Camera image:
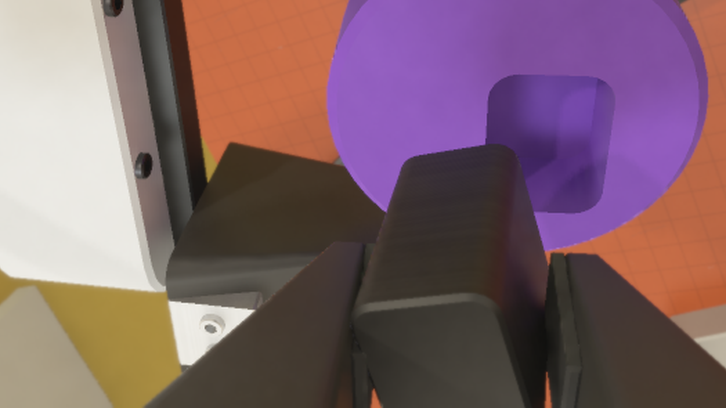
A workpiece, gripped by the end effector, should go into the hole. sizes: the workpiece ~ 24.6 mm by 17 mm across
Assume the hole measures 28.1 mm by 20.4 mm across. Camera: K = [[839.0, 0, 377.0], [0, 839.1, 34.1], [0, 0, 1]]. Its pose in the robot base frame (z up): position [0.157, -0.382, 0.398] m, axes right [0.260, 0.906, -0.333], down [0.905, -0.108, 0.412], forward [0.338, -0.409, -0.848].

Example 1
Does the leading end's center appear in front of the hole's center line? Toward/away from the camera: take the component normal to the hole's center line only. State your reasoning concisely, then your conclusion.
Leading end at x=476, y=221, hole at x=546, y=147
Gap along the axis ≈ 23.2 mm
Pushed straight in, it lands at x=473, y=128
Its miss has a component of 24.5 px toward the viewer
Scale that way ≈ 4.92 px/mm
Offset = 24.5 / 4.92 = 5.0 mm
Final answer: Yes
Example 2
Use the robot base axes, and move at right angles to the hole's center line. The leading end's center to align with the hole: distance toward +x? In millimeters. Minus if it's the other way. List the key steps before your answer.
Move to the right ≈ 11.8 mm, along [0.12, 0.96, -0.25]
Move away from the viewer ≈ 5.0 mm, along [0.99, -0.15, -0.08]
x: 11.8 × 0.12 + 5.0 × 0.99 = 6.4 mm
Final answer: 6.4
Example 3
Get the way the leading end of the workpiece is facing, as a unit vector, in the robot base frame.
[0.00, -0.14, -0.99]
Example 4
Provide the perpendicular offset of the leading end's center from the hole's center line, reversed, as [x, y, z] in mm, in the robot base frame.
[6.3, 10.6, -3.3]
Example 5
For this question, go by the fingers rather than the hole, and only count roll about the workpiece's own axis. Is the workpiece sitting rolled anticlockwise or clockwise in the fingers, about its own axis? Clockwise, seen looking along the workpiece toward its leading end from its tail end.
Anticlockwise
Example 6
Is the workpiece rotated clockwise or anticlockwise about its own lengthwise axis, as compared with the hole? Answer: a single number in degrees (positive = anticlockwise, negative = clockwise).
17
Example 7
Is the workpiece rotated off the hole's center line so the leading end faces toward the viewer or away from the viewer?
Away
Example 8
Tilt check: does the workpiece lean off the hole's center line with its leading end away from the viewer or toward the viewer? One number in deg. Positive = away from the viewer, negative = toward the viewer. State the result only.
6
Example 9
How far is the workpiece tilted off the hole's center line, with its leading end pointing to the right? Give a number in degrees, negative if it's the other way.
6
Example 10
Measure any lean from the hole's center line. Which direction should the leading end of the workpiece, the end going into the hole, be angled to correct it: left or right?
left
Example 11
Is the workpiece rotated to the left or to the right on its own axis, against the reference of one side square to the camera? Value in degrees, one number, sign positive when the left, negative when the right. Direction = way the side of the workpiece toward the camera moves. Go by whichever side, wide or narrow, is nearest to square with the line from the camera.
23
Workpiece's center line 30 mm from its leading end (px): x=448, y=381
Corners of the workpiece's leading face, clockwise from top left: x=400, y=159, x=510, y=142, x=549, y=281, x=445, y=293
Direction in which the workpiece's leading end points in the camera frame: [0.21, -0.39, 0.90]
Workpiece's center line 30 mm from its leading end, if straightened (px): x=481, y=402
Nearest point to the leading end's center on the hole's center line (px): x=562, y=243
